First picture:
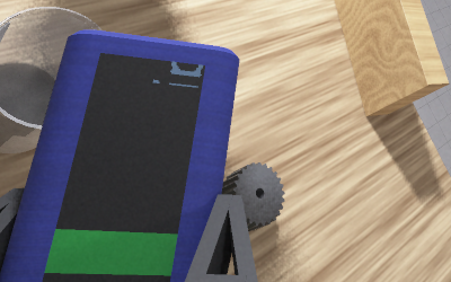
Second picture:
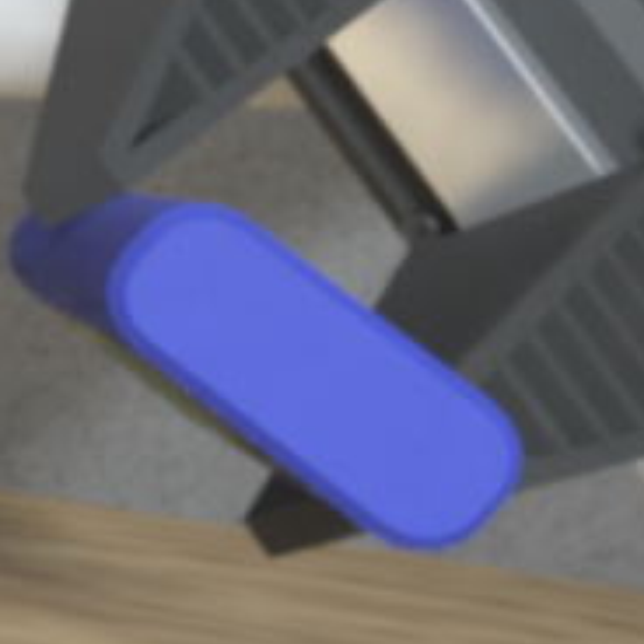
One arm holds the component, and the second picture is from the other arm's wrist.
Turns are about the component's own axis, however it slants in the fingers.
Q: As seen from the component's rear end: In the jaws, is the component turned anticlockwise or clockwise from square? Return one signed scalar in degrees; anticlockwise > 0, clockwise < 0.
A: -19
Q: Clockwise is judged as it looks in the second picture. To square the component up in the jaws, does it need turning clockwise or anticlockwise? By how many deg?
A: clockwise, 19 degrees
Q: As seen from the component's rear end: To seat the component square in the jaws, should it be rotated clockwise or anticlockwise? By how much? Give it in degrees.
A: anticlockwise, 19 degrees
